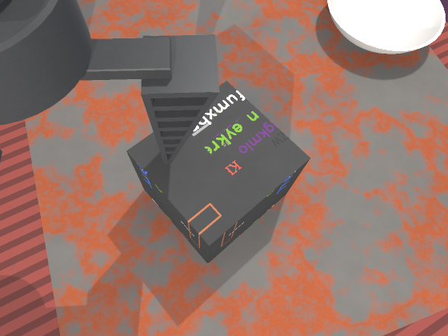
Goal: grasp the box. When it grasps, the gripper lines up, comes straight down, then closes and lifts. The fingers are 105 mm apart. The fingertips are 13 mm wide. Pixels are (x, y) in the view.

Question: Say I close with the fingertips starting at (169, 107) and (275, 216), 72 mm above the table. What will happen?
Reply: The fingers miss it, and close on air.
